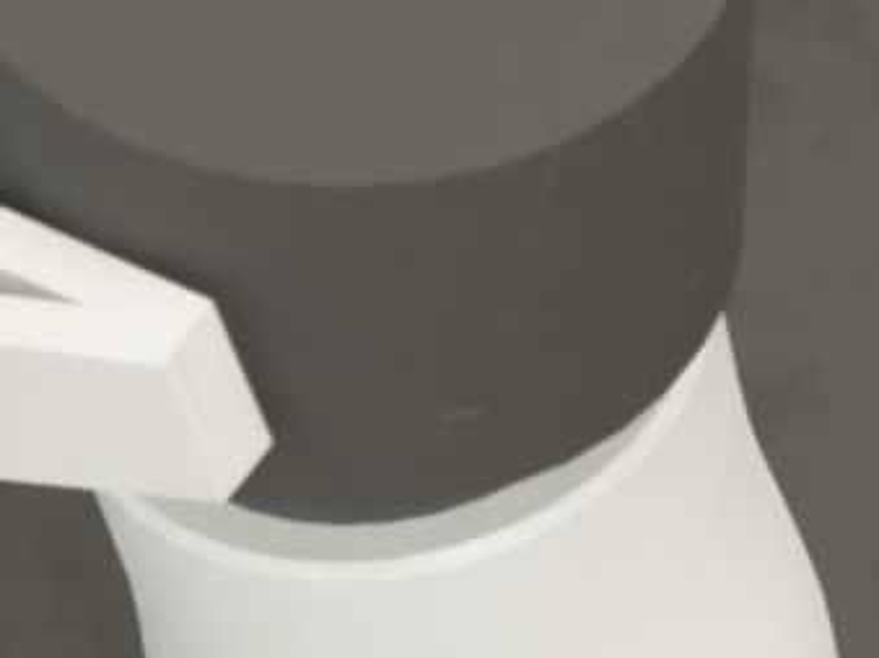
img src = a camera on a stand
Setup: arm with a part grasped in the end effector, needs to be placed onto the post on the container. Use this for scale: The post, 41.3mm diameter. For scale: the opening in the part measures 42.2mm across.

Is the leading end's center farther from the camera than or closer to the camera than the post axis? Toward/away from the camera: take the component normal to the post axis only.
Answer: closer

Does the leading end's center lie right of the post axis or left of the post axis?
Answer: right

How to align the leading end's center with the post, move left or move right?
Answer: left

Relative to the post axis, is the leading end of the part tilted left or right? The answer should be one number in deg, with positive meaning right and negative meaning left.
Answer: -9

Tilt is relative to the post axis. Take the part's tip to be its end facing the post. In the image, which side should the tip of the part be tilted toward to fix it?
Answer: Right

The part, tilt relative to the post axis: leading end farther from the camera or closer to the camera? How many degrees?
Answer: farther, 5°
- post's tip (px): (385, 313)
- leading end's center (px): (363, 204)
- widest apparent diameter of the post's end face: 637 px
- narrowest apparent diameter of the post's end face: 467 px
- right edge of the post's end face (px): (689, 229)
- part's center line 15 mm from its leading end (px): (354, 38)
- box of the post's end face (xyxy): [70, 82, 699, 561]
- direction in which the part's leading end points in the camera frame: [-0.12, 0.52, 0.85]
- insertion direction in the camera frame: [0.05, 0.55, 0.83]
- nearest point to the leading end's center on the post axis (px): (350, 198)
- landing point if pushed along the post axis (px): (398, 319)
